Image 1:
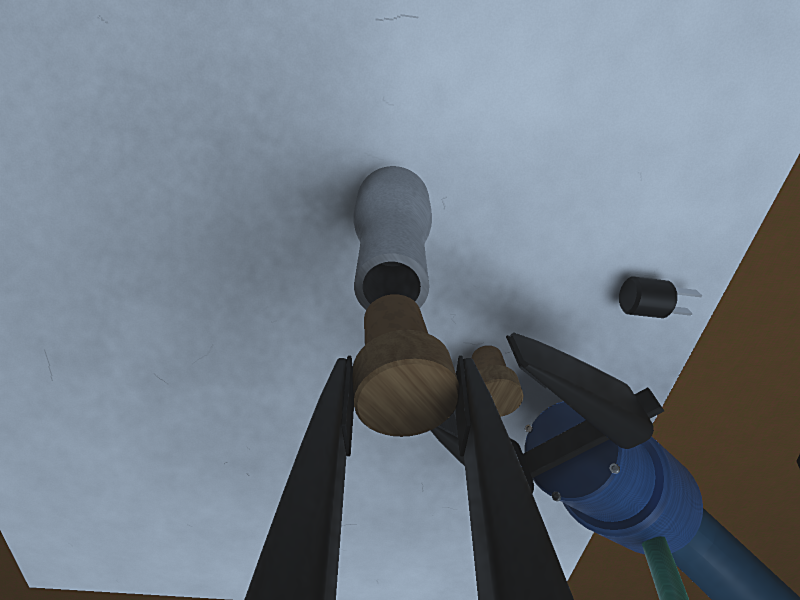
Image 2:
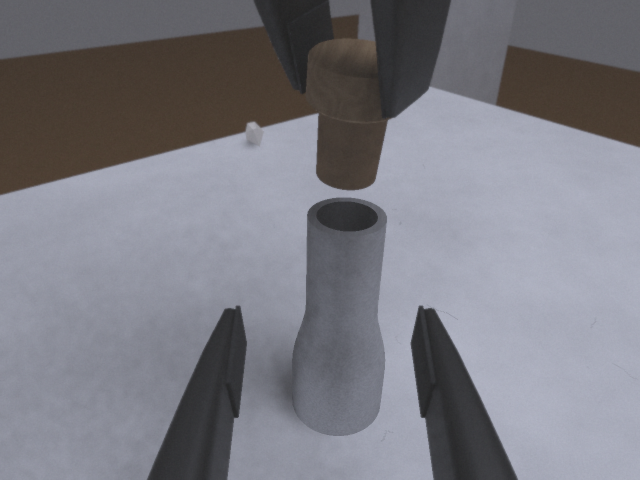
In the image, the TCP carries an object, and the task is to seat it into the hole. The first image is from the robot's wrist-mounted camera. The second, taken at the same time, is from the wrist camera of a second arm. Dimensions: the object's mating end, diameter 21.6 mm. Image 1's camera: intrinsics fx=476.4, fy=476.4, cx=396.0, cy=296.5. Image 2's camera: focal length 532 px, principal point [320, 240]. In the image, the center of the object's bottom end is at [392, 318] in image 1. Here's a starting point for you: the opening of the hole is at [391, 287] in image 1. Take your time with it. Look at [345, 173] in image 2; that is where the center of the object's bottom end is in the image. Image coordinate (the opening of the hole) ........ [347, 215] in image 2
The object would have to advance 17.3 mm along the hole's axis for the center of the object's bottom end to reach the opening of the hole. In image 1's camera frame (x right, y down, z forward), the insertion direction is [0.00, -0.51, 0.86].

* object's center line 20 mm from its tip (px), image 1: [399, 355]
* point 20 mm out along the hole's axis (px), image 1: [391, 316]
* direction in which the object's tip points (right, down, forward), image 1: [-0.11, -0.55, 0.83]
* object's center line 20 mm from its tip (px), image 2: [352, 118]
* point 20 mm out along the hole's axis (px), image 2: [350, 163]
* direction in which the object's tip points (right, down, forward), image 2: [-0.08, 0.78, 0.62]
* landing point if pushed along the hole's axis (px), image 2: [343, 218]
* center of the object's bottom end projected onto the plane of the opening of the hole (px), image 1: [393, 293]
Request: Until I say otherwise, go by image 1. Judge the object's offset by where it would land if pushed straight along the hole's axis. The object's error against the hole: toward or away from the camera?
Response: Away
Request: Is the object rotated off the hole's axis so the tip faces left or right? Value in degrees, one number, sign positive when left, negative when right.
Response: +7
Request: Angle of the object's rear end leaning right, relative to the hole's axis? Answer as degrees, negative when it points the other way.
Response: +7
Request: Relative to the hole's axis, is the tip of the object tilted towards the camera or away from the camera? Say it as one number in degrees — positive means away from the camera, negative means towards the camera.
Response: -3
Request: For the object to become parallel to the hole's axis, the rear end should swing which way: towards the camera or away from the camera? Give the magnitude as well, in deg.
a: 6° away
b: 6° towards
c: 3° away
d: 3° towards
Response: d
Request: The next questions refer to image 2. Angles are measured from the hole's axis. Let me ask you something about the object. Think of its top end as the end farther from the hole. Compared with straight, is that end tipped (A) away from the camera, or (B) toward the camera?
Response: B
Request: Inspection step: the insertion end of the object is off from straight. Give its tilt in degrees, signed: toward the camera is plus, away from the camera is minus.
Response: -6°
